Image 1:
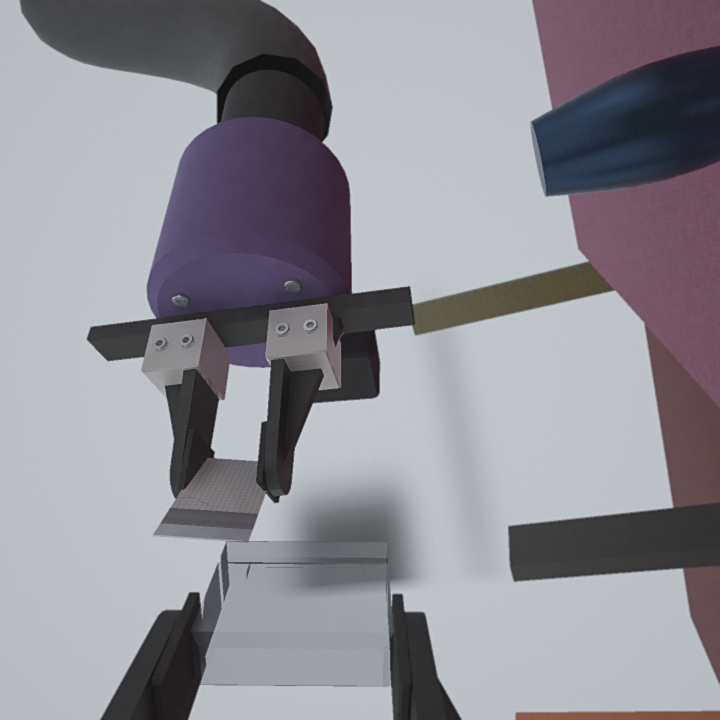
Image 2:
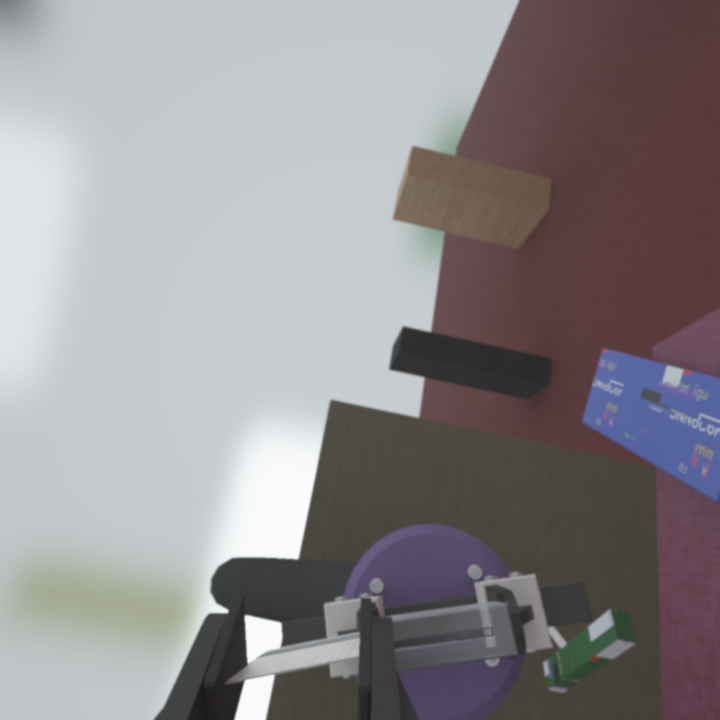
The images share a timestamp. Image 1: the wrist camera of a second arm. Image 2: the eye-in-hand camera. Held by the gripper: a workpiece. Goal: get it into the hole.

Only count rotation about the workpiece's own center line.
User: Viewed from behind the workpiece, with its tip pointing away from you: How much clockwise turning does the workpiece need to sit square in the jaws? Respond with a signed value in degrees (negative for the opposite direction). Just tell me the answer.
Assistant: 12
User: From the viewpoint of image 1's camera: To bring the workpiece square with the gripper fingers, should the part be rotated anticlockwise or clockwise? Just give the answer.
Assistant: anticlockwise
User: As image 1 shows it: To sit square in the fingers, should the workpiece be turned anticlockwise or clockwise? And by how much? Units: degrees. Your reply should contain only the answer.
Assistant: anticlockwise, 12°
